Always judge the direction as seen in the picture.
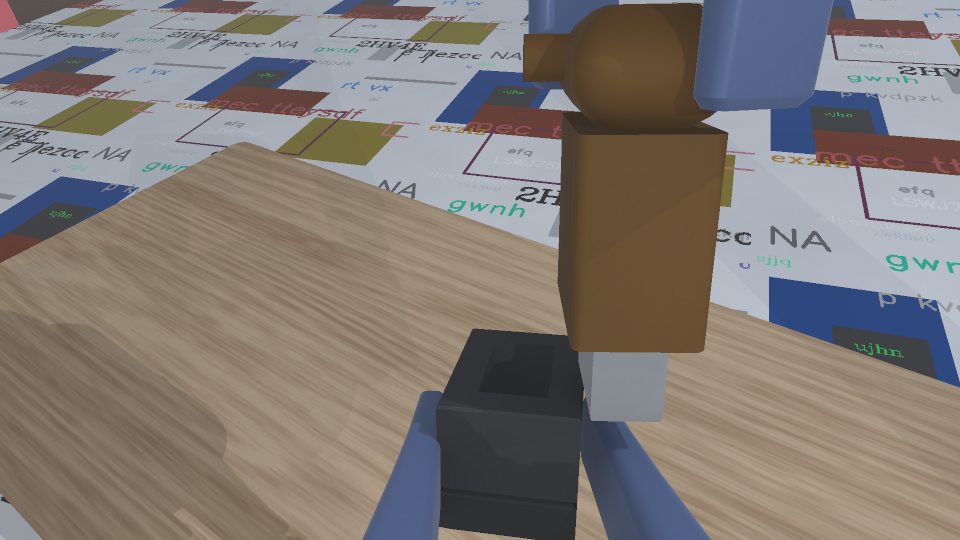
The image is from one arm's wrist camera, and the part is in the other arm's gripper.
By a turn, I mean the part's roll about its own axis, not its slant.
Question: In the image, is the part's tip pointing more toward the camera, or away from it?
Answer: Away

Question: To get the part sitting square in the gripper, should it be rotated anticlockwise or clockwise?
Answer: Anticlockwise

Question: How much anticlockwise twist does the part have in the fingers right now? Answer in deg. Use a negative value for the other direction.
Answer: -25.9
